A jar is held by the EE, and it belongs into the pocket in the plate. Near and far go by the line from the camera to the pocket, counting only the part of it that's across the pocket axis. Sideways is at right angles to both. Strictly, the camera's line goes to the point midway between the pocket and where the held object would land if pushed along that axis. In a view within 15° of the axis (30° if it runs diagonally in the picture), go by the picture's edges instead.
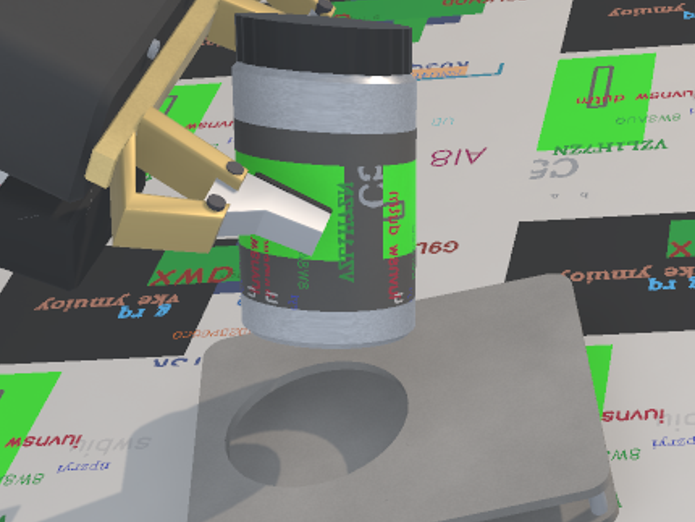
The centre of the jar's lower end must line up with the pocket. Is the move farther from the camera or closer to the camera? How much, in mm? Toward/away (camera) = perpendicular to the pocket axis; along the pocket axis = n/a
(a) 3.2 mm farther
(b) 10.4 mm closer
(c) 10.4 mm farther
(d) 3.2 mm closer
b
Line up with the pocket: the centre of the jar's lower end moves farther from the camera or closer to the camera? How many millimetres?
Closer, 10.4 mm
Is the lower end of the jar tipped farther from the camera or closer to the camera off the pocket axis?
Closer
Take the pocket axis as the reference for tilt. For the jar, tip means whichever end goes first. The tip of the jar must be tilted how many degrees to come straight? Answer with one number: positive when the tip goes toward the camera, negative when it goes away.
-19°
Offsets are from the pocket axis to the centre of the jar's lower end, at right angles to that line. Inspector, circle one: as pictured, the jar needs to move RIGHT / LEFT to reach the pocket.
Left
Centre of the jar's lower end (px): (329,328)
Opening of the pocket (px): (317,421)
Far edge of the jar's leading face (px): (312,310)
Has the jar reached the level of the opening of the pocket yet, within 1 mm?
No
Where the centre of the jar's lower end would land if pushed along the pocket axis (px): (352,386)
